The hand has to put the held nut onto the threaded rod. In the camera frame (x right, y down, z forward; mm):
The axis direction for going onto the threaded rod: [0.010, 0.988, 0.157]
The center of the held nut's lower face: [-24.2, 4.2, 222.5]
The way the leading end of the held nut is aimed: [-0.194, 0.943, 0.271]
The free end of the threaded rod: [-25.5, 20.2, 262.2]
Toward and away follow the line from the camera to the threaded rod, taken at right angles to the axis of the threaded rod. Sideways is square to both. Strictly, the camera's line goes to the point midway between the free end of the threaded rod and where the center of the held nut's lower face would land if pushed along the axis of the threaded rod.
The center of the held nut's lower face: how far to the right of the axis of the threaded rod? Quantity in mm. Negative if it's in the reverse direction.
-2.5
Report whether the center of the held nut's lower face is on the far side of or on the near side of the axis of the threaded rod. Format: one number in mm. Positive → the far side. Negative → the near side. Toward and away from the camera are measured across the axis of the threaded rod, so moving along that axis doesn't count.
-36.7
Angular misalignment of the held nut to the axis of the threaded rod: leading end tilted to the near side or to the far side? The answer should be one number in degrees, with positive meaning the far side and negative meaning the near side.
8
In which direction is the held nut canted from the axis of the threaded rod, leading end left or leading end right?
Left
